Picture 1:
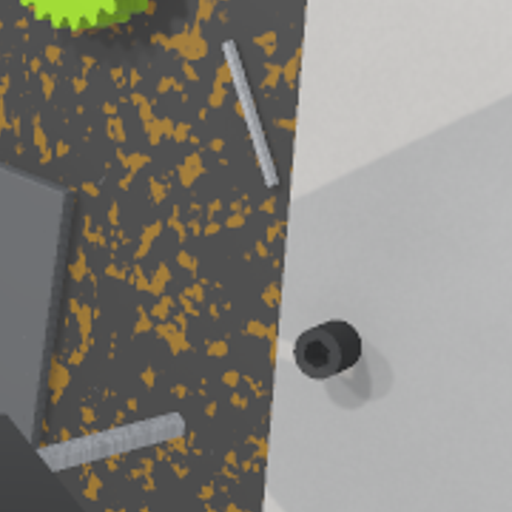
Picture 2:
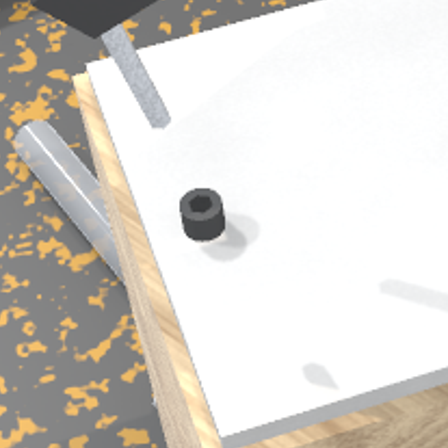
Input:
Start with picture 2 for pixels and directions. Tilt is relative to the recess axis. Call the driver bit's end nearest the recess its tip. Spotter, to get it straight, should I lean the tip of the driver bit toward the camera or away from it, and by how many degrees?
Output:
Toward the camera, 2°

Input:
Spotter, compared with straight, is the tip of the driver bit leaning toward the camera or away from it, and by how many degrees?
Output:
Away from the camera, 2°

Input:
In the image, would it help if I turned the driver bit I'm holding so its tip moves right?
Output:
No

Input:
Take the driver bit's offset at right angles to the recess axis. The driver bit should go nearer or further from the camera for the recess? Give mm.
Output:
Further, 4 mm.

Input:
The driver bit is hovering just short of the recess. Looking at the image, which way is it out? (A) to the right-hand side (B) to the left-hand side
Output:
B

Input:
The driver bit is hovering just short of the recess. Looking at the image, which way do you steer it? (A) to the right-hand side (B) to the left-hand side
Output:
A

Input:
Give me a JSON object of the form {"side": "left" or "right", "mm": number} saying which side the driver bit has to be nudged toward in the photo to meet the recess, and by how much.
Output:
{"side": "right", "mm": 3}
